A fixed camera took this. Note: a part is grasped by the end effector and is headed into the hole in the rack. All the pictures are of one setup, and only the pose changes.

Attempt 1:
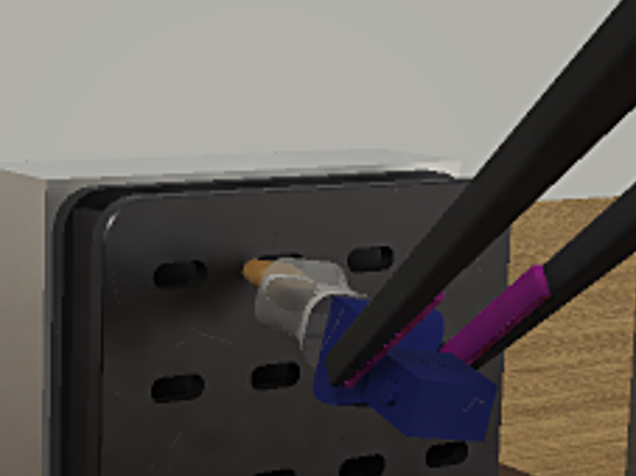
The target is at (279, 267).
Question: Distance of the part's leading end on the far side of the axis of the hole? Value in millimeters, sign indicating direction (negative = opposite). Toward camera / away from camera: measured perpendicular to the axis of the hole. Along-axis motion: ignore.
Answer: -4
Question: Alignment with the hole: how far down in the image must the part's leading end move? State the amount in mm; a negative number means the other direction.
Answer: -1
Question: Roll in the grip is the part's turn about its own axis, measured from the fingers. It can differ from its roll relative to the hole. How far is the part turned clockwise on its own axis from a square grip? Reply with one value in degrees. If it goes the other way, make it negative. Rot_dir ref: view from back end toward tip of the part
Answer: 7.0
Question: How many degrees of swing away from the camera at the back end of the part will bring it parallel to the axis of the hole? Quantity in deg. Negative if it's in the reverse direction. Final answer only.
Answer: 9.0
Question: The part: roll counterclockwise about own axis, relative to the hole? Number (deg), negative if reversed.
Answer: -7.3
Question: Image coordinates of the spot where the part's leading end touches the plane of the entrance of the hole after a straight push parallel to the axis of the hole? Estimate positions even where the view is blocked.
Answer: (262, 269)
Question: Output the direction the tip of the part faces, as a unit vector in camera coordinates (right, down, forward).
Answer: [-0.39, -0.28, 0.88]
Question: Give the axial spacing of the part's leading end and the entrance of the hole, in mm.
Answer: 2

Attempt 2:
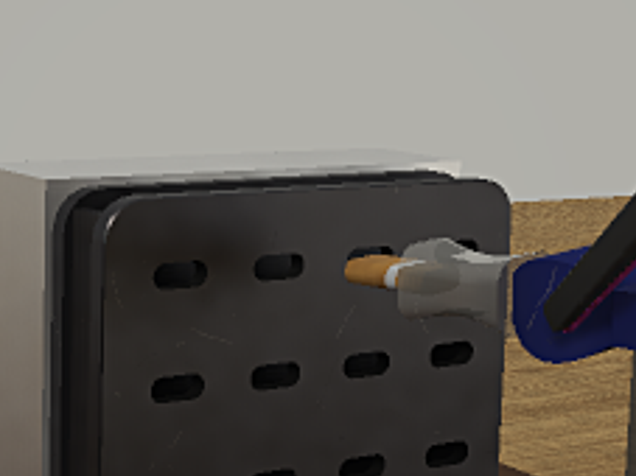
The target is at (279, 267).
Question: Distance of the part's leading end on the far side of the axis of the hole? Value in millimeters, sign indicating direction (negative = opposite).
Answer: 5
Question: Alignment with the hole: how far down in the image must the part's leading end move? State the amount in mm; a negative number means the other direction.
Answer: 4
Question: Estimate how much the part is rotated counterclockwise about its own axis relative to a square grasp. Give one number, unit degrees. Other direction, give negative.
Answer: 0.0
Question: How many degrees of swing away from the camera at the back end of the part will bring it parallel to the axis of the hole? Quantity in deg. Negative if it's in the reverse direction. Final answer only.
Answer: -12.2
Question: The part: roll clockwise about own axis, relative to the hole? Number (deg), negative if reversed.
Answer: -2.6
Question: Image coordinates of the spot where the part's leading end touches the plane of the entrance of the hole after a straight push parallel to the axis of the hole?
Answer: (302, 253)
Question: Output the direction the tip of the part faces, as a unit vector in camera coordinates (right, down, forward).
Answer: [-0.74, -0.11, 0.67]
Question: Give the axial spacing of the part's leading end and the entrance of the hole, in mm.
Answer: 19

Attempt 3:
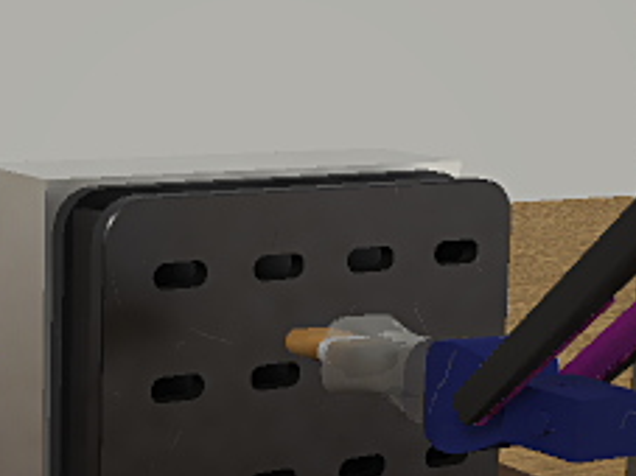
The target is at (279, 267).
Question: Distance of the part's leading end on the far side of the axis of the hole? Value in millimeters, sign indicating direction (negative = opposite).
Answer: -7
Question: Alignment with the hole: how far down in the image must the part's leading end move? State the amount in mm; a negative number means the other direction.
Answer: -11
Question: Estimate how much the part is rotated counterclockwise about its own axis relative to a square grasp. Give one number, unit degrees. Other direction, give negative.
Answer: -2.3
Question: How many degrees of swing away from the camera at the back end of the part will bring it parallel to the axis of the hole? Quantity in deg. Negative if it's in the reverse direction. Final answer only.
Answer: -1.0
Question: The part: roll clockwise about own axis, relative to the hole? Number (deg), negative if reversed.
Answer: 2.3
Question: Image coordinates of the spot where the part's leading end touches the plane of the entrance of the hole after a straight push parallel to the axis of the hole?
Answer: (233, 316)
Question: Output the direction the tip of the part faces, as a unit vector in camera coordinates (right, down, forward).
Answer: [-0.59, -0.13, 0.80]
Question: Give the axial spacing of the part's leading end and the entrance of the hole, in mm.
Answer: 25

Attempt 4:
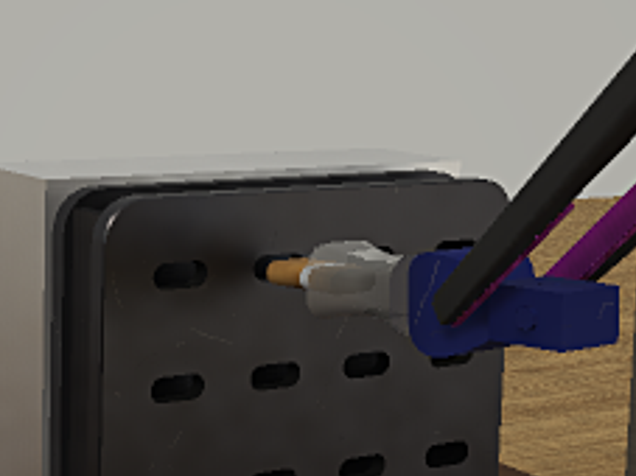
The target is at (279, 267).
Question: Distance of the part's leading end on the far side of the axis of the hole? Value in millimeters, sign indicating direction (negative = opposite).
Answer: -2
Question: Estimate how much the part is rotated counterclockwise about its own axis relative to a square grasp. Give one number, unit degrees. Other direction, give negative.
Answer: 0.3
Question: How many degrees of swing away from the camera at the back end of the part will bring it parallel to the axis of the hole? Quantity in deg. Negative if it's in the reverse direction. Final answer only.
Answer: -4.6
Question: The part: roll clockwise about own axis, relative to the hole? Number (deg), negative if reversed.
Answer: 0.0
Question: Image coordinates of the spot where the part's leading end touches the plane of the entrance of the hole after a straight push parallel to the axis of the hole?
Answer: (269, 265)
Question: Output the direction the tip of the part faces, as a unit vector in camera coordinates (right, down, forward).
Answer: [-0.65, -0.09, 0.76]
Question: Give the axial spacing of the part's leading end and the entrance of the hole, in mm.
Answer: 6

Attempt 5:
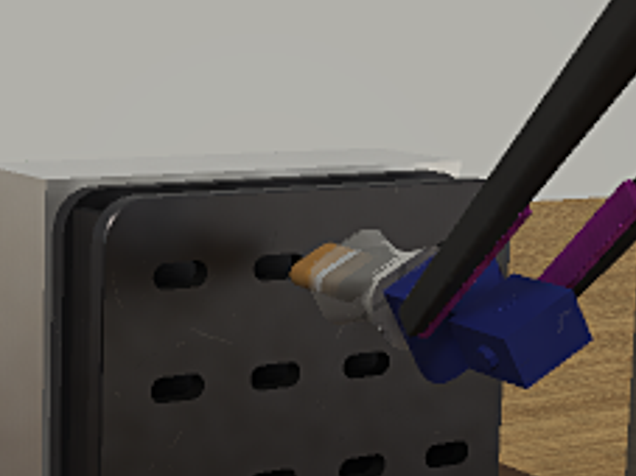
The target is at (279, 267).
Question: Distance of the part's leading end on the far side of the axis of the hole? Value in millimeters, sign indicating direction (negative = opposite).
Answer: -1
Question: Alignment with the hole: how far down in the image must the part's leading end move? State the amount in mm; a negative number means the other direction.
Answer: 2
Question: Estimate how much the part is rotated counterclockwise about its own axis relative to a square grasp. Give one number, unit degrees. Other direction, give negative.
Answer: 29.8
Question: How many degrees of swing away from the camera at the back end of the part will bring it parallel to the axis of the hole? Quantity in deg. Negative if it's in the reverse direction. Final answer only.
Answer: 6.7
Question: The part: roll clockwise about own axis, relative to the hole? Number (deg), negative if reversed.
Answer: -29.8
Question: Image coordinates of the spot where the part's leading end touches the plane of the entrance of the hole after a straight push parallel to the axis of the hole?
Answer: (279, 255)
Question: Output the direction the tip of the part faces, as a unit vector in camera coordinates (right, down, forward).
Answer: [-0.47, -0.14, 0.87]
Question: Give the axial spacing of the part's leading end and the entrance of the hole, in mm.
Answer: 11

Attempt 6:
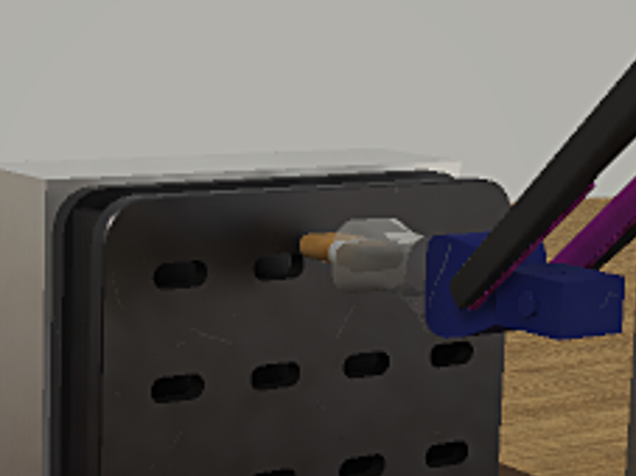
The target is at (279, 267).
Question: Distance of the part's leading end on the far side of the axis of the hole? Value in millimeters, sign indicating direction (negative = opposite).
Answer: 6
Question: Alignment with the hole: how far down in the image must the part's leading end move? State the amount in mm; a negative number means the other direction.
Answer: 6
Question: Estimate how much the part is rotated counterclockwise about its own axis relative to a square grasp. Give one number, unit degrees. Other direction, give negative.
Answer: 0.0
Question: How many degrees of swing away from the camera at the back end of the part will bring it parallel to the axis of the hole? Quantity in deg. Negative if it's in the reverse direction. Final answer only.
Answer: 0.0
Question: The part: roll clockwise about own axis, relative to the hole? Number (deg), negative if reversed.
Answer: 0.1
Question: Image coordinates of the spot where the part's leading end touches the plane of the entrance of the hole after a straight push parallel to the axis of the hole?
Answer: (312, 242)
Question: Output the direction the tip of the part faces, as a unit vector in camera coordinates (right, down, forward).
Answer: [-0.57, -0.14, 0.81]
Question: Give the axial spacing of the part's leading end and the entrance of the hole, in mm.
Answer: 3

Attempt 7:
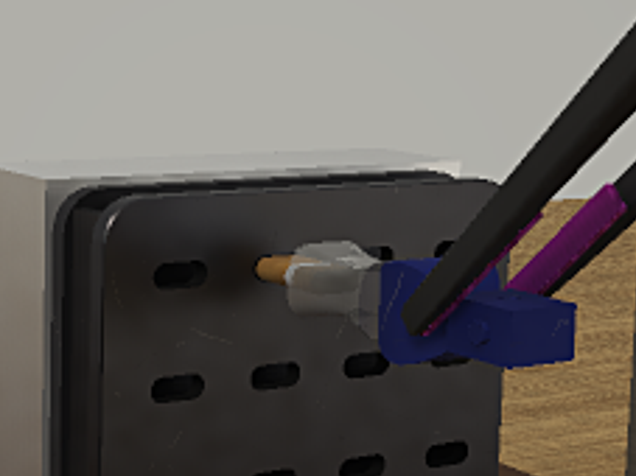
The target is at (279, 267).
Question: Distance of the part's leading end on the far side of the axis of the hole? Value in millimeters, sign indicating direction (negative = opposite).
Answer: 0
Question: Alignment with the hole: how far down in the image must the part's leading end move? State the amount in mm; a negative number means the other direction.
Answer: 0
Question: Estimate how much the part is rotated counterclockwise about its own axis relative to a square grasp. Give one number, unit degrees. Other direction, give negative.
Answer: 0.0
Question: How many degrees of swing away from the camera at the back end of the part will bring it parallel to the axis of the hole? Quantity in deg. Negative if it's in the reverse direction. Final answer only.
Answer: 0.0
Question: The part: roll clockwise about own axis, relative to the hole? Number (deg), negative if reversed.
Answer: 0.0
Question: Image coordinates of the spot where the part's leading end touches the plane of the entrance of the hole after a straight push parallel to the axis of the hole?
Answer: (279, 267)
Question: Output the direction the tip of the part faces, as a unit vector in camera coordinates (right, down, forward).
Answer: [-0.57, -0.14, 0.81]
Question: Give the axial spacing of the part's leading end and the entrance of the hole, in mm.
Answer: 0

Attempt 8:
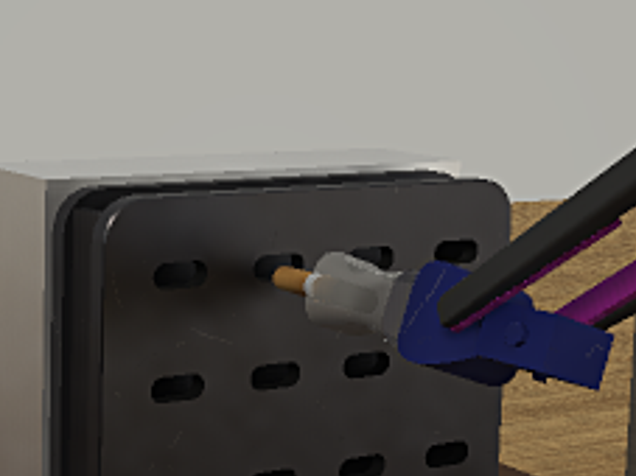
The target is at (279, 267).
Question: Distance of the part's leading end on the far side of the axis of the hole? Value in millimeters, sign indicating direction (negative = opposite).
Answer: 0
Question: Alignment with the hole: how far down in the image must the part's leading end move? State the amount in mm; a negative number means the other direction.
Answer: -2
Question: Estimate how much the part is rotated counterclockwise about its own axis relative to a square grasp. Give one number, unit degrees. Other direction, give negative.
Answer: 3.5
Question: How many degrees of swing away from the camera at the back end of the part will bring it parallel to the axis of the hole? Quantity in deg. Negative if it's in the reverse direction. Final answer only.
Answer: -1.9
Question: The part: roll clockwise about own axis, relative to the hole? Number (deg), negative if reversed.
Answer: 19.1
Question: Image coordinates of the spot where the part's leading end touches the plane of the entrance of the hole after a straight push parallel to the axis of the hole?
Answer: (275, 276)
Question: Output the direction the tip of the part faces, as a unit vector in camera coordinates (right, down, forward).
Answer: [-0.60, -0.13, 0.79]
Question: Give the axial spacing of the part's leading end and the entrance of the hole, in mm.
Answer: 7
